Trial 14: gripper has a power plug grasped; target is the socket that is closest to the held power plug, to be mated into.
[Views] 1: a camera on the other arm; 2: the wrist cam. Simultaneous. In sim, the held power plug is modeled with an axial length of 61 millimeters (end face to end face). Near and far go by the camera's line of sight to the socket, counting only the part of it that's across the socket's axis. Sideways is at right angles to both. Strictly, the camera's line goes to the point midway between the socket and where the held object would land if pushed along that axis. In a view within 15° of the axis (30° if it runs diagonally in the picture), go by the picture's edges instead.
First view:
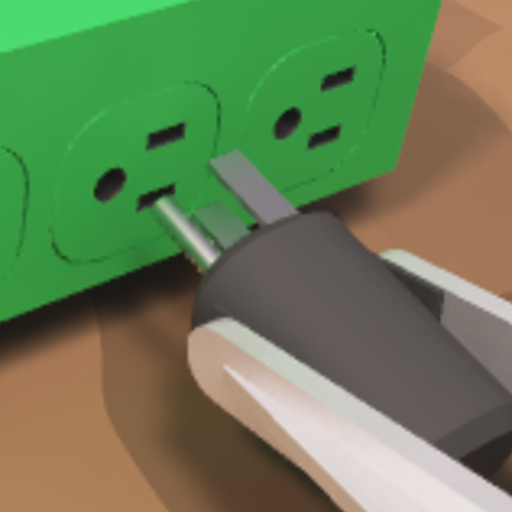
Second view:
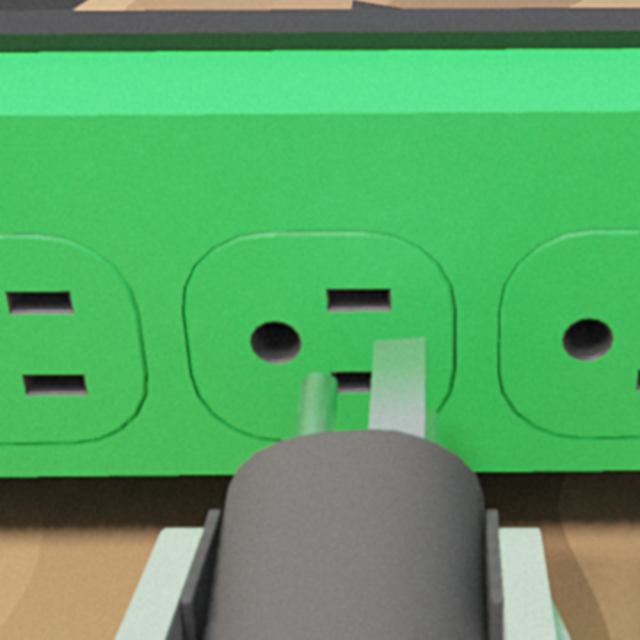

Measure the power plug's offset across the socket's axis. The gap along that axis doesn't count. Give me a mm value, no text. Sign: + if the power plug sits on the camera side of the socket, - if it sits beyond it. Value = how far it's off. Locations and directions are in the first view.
-5.5

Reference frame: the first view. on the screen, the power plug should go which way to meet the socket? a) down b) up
a

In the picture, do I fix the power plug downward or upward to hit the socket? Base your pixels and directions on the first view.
Fix it downward in the picture.

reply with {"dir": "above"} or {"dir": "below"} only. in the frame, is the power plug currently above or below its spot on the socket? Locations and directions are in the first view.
{"dir": "above"}

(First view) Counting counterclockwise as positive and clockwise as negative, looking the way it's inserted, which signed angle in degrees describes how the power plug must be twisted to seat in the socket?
-5°

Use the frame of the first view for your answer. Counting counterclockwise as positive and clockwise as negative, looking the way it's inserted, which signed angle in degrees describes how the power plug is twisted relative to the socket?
5°

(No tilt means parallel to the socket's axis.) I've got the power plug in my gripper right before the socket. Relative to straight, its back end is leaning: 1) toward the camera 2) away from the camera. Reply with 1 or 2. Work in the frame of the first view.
2

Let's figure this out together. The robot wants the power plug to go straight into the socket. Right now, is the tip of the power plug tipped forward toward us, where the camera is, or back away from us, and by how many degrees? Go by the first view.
Forward toward us, 7 degrees.

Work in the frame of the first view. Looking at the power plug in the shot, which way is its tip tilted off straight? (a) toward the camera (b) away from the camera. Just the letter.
a

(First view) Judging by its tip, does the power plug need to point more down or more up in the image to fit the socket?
down

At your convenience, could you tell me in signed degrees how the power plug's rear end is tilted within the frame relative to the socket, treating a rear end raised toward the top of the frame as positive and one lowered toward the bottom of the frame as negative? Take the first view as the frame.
-9°
